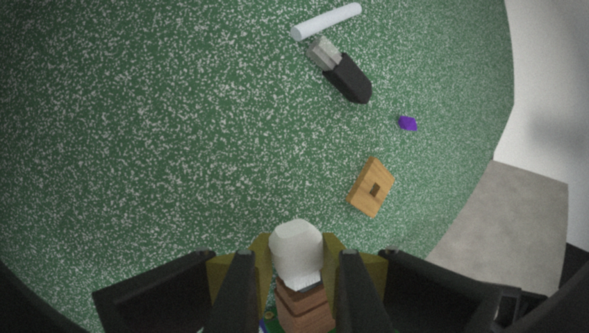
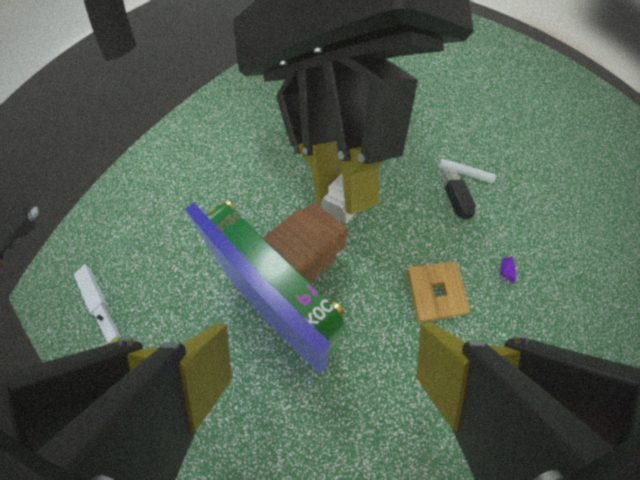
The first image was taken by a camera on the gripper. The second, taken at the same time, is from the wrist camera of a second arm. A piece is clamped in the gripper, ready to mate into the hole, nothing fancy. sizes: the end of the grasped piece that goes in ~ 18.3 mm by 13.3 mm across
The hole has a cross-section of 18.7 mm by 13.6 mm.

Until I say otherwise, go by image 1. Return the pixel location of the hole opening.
(306, 279)
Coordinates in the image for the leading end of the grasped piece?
(302, 277)
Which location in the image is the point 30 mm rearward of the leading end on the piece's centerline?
(292, 231)
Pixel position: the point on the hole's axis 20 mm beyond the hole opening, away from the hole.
(305, 252)
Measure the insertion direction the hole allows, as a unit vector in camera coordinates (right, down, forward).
[0.05, 0.95, 0.31]
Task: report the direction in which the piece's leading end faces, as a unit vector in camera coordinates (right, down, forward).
[0.15, 0.92, 0.37]
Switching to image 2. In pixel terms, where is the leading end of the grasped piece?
(333, 210)
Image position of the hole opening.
(329, 224)
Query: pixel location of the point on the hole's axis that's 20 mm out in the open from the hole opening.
(352, 205)
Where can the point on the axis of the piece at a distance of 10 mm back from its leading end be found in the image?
(343, 199)
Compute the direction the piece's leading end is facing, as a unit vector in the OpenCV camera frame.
[-0.61, 0.68, -0.40]
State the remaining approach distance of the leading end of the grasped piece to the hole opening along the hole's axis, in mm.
7.3 mm
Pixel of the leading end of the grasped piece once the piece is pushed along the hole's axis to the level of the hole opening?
(324, 217)
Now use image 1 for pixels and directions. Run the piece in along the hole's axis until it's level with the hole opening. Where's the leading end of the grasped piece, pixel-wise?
(302, 286)
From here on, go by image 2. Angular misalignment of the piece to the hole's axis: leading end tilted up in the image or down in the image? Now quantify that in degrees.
Down, 6.4°
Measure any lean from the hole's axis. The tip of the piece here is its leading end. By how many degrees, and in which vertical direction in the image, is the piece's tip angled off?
6.4° down
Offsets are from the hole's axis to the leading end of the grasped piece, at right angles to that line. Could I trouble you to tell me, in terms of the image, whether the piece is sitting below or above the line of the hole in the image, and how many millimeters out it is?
Above, 5.2 mm
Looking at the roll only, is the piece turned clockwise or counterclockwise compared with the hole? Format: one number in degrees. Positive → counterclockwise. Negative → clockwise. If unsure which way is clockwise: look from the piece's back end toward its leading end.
-8.1
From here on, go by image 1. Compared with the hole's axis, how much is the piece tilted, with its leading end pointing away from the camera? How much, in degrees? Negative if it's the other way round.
3.5
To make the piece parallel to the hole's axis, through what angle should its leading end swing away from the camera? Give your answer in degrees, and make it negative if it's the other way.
-3.5
